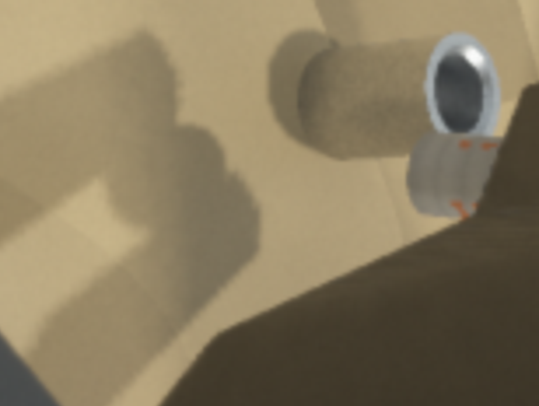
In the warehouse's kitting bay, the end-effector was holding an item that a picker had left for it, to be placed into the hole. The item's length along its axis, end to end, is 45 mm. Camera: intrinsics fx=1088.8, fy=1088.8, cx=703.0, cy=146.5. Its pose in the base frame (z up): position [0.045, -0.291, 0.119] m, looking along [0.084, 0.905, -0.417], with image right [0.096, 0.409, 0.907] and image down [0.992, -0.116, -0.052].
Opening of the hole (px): [464, 92]
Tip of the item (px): [428, 173]
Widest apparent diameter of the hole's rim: 82 px
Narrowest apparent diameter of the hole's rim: 50 px
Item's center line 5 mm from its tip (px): [463, 176]
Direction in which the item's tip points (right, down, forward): [-0.94, -0.08, 0.32]
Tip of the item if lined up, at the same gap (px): [513, 88]
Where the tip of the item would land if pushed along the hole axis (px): [376, 175]
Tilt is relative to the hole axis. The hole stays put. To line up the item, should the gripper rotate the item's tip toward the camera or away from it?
Rotate the tip 6° away from the camera.
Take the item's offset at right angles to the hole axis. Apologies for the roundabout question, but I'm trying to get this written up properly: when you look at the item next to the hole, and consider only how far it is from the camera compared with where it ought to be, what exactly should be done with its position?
Move it farther from the camera
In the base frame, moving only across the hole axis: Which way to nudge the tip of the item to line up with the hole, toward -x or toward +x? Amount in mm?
-x, 9.2 mm
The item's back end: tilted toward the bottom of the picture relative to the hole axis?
Yes
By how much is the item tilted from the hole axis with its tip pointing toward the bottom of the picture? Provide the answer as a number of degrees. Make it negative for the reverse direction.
-8
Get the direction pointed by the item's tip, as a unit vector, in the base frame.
[-0.14, -0.09, -0.99]
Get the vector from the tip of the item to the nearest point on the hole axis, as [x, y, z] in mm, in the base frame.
[-9.2, 20.3, 0.0]
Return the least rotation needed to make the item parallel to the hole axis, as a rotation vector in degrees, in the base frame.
[5, -8, 0]
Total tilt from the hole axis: 9°
